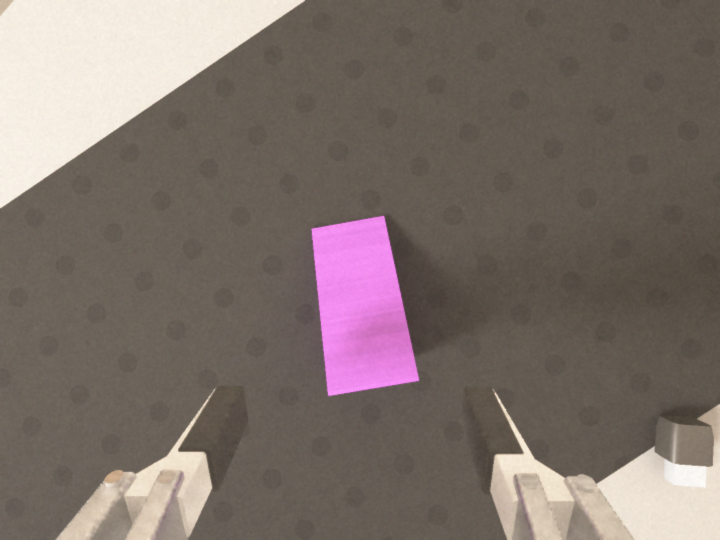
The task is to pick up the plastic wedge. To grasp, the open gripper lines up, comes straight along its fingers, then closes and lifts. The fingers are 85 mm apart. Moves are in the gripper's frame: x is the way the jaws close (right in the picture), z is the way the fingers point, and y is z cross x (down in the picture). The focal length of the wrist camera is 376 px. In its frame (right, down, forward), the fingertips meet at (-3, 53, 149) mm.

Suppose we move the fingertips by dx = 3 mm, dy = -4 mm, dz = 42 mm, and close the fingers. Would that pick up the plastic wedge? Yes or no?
No
